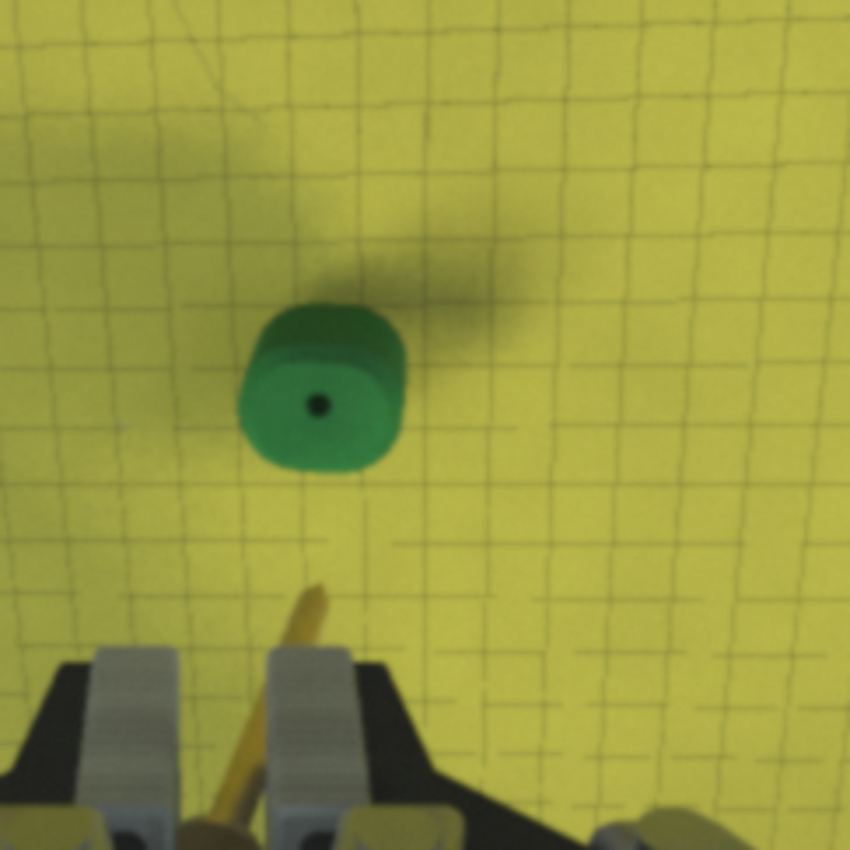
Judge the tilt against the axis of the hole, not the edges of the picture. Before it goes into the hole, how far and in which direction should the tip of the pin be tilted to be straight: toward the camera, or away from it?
1.9° toward the camera

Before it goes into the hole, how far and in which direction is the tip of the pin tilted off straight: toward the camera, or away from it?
1.9° away from the camera

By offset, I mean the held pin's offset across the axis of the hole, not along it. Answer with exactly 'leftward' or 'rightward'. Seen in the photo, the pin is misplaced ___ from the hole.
rightward

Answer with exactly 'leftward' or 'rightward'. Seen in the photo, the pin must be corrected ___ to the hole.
leftward

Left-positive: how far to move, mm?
3.6 mm

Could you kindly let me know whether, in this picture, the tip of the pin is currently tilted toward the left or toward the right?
The tip is tilted toward the right.

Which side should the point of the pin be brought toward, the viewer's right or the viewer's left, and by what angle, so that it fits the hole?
The viewer's left, 4.8°

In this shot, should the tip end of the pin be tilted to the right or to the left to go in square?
It should be tilted to the left.

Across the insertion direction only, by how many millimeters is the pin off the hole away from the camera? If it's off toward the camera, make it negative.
-5.8 mm

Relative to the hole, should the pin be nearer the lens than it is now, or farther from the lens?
Farther
